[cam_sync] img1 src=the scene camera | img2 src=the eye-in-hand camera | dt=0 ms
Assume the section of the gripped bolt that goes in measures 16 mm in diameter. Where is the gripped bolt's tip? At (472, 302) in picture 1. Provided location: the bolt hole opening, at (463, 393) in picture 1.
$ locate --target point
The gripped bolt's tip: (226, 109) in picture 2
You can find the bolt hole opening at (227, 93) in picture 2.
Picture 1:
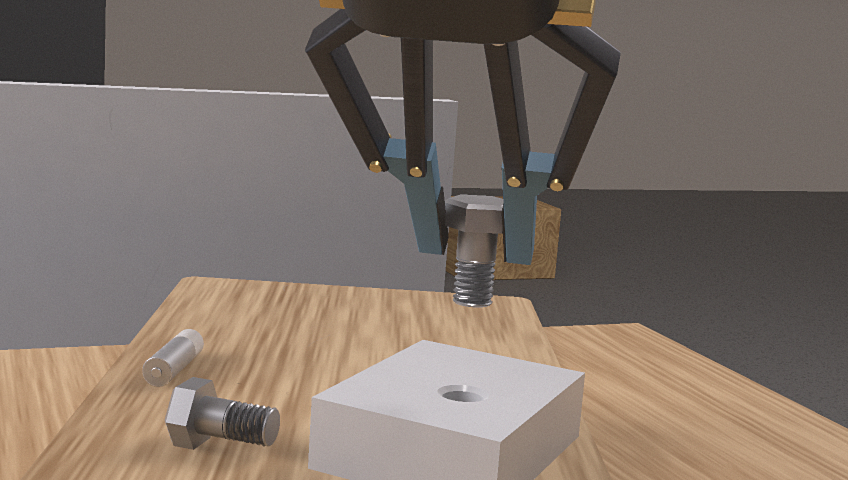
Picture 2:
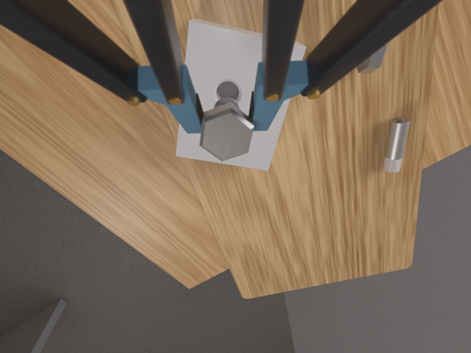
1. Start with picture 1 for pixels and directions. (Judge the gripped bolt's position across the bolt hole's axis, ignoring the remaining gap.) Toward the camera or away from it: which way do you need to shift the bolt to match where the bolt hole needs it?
Away
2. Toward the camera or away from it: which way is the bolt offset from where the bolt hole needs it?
Toward
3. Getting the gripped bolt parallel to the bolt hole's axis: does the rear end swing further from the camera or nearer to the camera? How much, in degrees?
0 deg
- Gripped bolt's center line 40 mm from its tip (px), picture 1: (480, 202)
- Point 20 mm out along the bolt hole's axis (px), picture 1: (467, 345)
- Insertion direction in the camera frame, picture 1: [-0.07, 0.98, 0.20]
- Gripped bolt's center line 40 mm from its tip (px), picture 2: (226, 136)
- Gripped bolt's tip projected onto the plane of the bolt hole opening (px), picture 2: (226, 92)
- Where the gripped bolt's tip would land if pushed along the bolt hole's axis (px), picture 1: (464, 394)
